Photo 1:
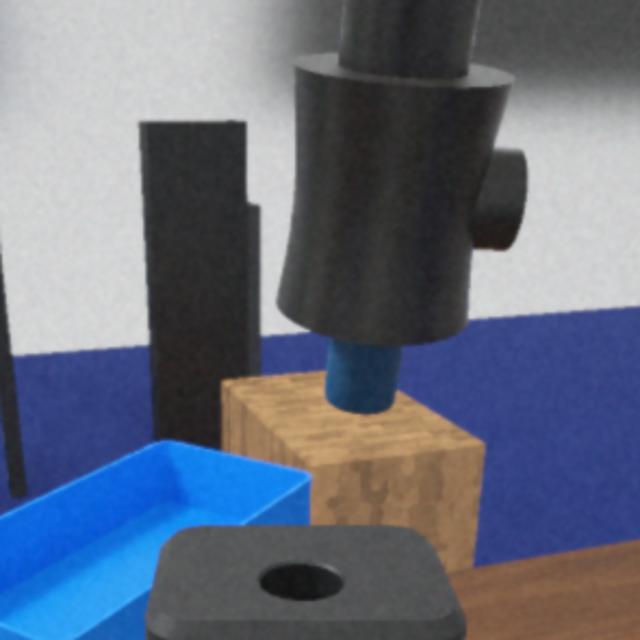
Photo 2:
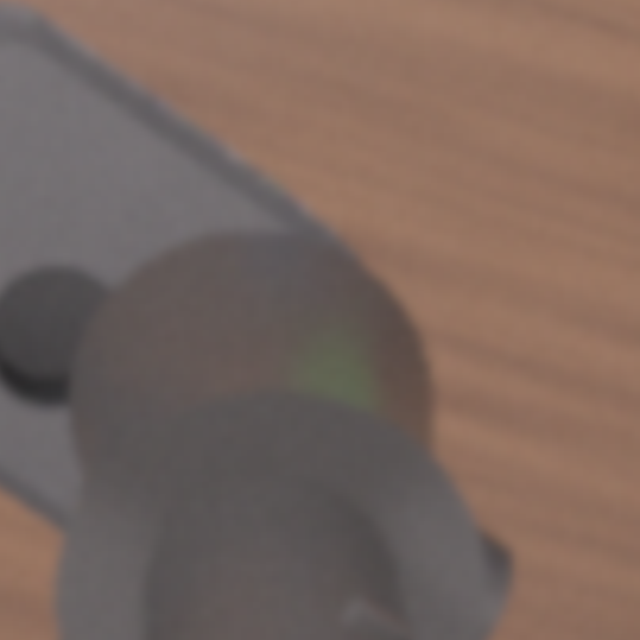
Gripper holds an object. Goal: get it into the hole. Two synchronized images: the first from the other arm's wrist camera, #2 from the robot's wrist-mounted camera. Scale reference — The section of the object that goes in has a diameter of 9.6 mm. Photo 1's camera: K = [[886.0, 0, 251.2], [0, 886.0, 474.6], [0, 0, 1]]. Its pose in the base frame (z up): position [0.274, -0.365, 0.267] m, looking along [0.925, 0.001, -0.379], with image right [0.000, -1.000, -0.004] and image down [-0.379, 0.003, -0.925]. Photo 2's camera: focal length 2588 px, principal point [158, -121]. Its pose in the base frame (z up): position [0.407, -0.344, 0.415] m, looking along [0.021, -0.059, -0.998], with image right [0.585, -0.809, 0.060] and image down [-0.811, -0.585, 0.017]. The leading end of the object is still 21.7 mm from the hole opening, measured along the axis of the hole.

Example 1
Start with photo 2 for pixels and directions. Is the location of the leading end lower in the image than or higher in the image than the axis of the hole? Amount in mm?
Higher, 3.9 mm
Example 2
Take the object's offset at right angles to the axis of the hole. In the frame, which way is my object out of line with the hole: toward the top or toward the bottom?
top
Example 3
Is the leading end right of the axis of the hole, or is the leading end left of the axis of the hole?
Right
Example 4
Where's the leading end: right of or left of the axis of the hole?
Right
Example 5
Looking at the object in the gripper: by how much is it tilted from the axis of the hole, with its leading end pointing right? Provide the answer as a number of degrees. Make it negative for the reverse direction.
4
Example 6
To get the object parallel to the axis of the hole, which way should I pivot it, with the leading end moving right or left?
Left
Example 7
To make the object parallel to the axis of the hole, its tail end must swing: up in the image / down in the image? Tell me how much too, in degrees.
Up, 11°
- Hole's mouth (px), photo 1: [301, 579]
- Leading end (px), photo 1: [359, 399]
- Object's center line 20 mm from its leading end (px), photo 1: [378, 253]
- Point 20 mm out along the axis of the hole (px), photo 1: [304, 435]
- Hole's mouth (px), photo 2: [55, 339]
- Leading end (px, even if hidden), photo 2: [243, 333]
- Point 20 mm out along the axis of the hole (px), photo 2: [67, 387]
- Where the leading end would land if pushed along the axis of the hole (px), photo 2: [212, 287]
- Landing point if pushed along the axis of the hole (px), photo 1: [352, 545]
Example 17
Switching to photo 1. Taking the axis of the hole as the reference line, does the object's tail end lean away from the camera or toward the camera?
Toward
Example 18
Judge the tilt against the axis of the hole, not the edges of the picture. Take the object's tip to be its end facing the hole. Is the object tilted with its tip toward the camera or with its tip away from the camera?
It's tilted 11° with its tip away from the camera.
